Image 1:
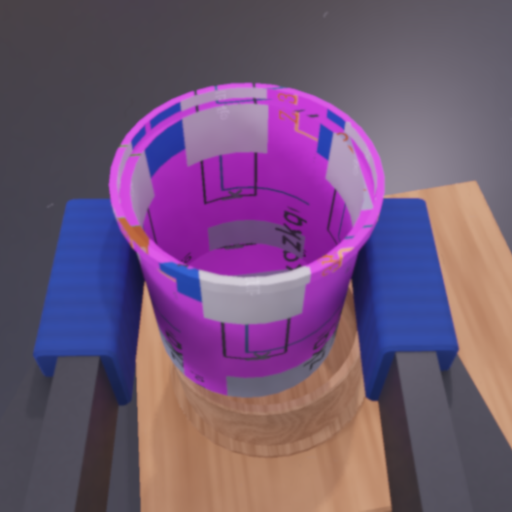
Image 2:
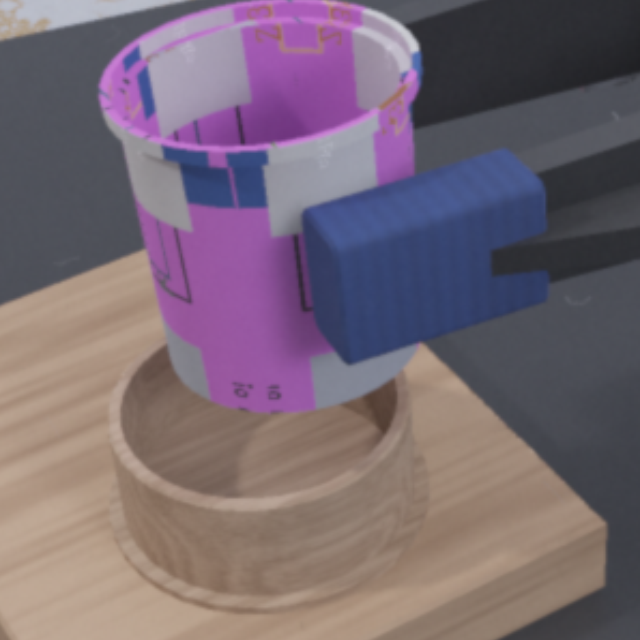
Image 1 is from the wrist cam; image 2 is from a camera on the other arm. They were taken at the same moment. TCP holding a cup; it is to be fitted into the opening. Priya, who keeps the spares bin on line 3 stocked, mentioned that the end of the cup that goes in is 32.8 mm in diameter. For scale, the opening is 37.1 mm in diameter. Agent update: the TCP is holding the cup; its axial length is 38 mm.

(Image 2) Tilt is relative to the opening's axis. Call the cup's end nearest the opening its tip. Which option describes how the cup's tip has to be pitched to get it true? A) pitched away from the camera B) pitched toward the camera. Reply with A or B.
A
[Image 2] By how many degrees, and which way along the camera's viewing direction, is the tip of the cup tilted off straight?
5° toward the camera
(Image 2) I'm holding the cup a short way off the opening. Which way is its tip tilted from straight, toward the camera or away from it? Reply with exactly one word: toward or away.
toward
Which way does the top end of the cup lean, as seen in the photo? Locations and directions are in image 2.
Left
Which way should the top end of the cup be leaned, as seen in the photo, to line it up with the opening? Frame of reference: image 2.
Right
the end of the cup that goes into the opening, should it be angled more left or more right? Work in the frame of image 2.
left
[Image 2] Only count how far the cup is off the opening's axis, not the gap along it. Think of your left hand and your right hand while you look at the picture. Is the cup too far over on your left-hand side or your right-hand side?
It's too far over on the right-hand side.
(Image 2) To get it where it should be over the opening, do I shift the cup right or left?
left
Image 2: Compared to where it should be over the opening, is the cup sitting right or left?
right
